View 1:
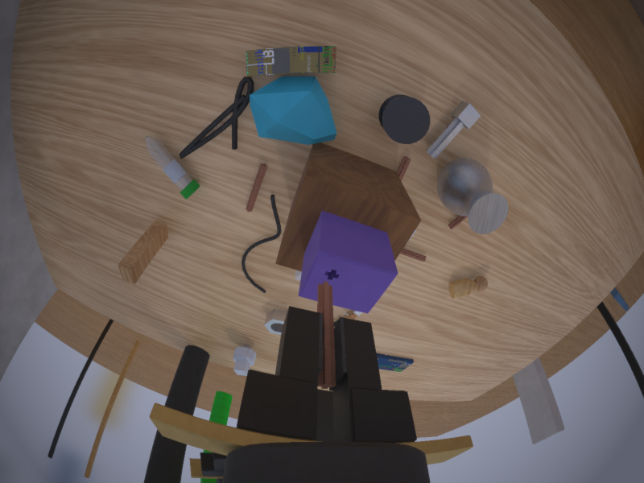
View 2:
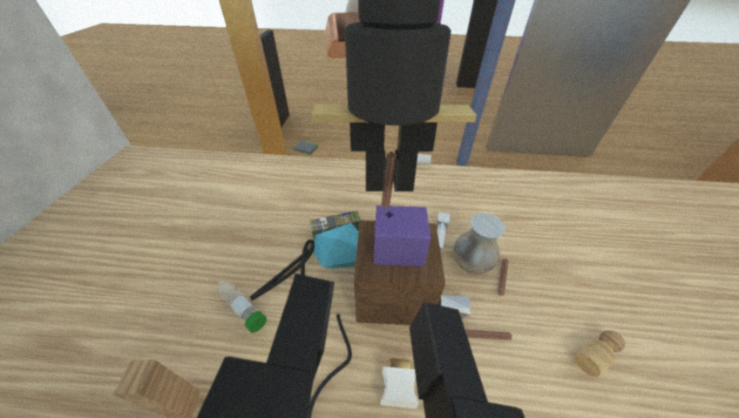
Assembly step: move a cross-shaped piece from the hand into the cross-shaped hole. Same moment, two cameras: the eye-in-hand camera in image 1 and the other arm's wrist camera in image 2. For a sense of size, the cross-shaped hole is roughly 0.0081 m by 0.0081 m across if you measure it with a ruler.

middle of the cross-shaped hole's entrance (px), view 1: (332, 274)
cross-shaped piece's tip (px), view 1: (324, 286)
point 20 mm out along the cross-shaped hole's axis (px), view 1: (331, 301)
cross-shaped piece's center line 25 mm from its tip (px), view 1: (325, 324)
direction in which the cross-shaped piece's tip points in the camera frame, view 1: [0.00, -0.61, 0.79]
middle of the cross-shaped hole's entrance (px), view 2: (389, 214)
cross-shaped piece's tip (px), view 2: (385, 206)
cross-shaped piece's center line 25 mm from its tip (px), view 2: (388, 185)
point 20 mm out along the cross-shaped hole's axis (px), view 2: (390, 198)
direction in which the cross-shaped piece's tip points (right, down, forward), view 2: [-0.05, 0.71, 0.71]
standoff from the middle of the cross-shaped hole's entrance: 10.6 mm
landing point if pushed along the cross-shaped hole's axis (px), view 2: (384, 214)
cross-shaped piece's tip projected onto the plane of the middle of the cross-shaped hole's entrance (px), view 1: (325, 272)
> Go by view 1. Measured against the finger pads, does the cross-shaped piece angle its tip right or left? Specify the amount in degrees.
3 degrees left
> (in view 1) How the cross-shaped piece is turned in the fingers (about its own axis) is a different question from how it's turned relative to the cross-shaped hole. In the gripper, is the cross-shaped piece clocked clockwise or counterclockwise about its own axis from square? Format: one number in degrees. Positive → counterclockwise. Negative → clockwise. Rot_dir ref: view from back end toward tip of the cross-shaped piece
6
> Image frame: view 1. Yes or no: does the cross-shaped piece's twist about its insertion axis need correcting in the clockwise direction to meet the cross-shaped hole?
Yes
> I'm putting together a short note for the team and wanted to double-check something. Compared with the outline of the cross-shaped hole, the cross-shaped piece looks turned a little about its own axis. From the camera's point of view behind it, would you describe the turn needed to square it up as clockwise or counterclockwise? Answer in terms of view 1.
Clockwise
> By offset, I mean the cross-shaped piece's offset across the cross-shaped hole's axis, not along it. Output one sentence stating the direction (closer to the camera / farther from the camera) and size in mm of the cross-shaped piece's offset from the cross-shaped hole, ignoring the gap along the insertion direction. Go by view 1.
The cross-shaped piece is 1.8 mm closer to the camera.
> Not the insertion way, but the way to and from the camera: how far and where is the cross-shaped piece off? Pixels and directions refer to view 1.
1.8 mm too close to the camera
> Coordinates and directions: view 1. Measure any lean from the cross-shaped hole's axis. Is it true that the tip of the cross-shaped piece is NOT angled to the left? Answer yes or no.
no
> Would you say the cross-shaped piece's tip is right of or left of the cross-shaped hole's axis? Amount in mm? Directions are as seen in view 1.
3.8 mm left
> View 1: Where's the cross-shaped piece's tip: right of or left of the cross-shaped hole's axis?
left
